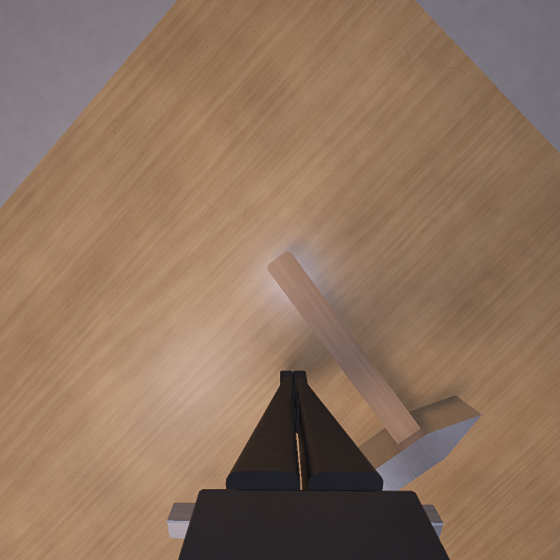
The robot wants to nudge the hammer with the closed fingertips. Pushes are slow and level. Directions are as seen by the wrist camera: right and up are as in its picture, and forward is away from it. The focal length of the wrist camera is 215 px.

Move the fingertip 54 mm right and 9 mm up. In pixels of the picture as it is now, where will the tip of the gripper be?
(368, 368)

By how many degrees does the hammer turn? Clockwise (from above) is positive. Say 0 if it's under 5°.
23
